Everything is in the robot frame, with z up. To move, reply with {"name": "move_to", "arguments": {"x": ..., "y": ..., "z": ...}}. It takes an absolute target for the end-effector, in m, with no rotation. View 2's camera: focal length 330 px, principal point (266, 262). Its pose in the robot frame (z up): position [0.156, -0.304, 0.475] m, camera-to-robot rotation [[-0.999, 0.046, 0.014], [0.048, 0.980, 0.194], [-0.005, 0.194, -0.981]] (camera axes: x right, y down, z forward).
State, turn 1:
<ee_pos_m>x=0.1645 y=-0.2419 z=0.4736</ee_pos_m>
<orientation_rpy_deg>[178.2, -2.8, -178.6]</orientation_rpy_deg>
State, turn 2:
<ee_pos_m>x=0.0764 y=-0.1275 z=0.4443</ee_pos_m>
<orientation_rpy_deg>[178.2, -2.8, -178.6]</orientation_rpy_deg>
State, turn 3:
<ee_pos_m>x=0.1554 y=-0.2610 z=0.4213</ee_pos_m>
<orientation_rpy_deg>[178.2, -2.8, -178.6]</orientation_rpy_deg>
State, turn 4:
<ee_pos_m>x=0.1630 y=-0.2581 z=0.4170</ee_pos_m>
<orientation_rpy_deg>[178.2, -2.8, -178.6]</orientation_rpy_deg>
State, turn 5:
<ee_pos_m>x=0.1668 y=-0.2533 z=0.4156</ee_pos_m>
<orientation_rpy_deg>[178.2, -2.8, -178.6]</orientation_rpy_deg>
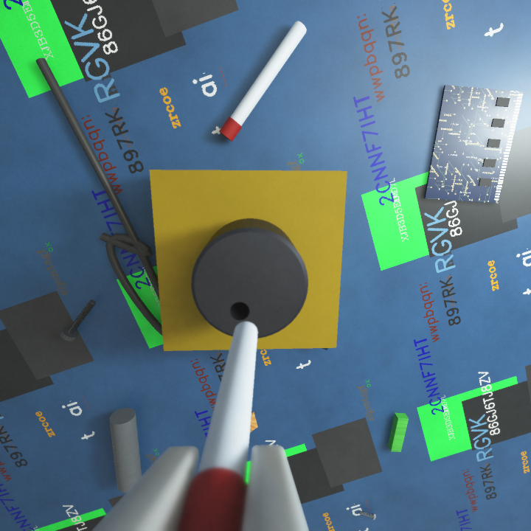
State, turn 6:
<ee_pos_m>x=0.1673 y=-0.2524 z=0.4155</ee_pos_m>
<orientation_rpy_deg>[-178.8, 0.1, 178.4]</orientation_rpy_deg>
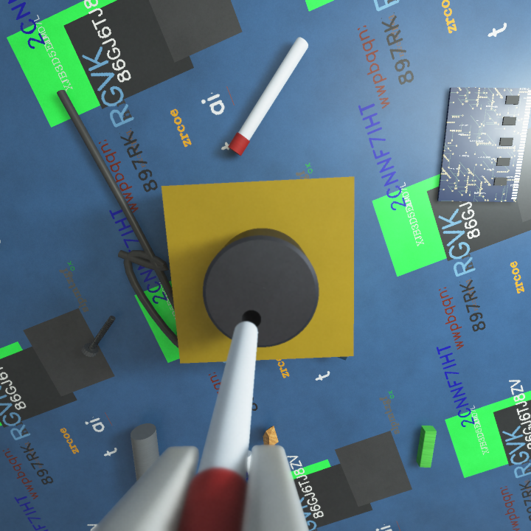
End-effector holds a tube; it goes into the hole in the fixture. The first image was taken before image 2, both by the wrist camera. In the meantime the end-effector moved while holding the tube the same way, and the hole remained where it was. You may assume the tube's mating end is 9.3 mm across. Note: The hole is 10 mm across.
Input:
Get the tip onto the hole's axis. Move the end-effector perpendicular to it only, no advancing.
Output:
{"name": "move_to", "arguments": {"x": 0.1674, "y": -0.2443, "z": 0.4155}}
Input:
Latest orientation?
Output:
[-178.8, 0.1, 178.4]
